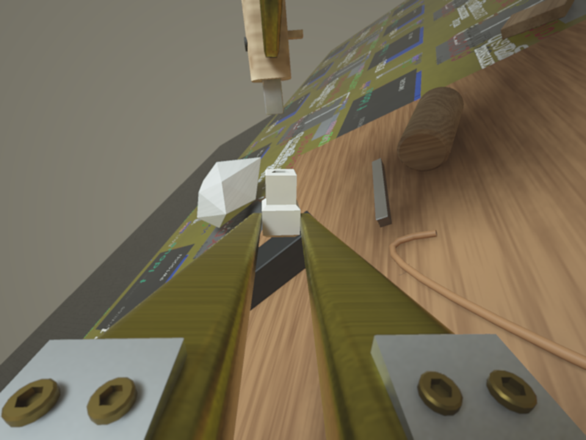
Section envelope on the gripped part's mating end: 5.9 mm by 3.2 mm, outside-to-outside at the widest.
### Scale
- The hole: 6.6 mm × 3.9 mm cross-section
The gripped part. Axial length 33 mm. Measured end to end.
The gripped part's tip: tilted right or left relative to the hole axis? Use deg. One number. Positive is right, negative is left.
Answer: +6
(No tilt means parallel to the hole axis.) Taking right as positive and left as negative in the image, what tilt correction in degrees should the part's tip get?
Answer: -6°
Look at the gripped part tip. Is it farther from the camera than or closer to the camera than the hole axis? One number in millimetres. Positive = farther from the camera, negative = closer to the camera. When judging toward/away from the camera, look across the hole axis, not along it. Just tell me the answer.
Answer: +0.8
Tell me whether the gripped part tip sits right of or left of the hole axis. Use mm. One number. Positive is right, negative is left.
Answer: -1.9
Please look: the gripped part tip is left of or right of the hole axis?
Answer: Left
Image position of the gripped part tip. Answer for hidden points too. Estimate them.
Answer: (274, 114)
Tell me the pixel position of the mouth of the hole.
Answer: (280, 171)
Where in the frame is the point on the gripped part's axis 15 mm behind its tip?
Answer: (269, 62)
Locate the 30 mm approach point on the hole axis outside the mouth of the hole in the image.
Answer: (280, 75)
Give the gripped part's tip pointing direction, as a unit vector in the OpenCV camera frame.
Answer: [0.09, 0.94, 0.34]
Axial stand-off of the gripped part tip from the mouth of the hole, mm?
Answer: 18.8 mm
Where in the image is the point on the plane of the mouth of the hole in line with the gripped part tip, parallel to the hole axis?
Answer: (275, 171)
